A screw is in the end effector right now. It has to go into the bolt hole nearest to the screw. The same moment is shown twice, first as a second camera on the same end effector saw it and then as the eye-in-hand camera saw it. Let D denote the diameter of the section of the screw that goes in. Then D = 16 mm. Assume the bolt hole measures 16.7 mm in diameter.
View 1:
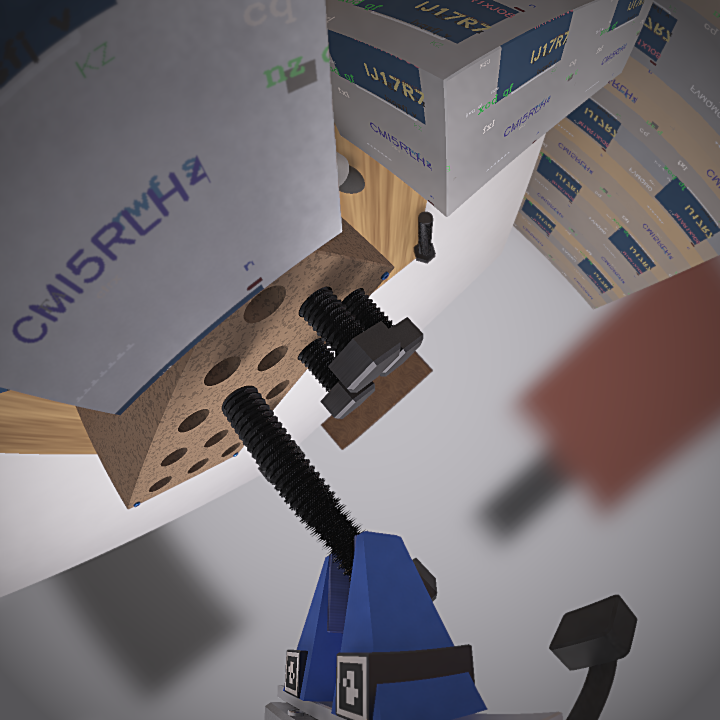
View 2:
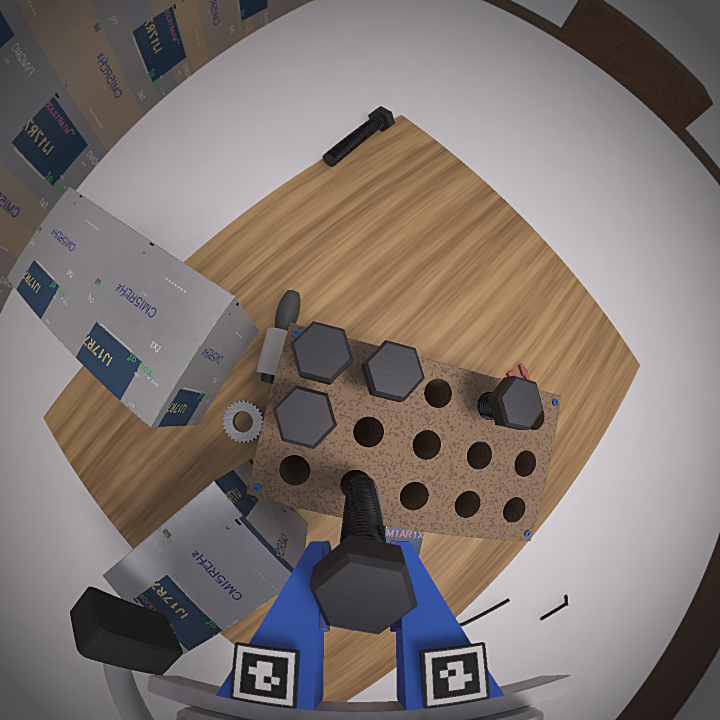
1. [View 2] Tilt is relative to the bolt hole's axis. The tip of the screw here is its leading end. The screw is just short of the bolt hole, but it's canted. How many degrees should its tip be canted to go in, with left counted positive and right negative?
+6°

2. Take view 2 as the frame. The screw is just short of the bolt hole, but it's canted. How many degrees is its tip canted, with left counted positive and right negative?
-6°

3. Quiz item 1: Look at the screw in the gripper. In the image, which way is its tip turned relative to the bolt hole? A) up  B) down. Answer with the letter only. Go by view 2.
A

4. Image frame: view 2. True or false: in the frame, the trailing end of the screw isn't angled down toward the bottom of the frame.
False

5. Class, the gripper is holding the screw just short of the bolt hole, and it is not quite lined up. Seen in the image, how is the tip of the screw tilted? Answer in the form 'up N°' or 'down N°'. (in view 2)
up 6°

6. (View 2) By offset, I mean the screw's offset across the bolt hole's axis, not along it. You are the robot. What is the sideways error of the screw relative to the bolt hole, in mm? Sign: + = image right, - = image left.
+2 mm

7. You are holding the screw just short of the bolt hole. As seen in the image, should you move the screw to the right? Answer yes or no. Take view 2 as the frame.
No

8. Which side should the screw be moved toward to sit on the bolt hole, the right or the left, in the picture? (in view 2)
left
